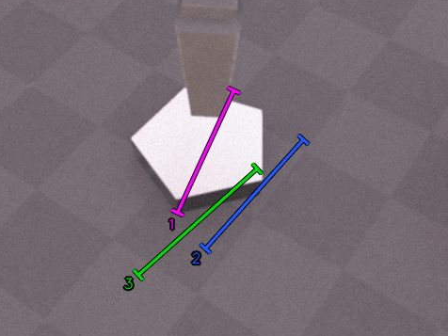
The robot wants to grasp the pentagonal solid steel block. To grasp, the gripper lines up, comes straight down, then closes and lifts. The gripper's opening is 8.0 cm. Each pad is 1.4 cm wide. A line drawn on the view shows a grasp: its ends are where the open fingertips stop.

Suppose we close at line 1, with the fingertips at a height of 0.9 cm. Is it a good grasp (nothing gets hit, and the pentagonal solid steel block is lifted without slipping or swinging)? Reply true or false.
true
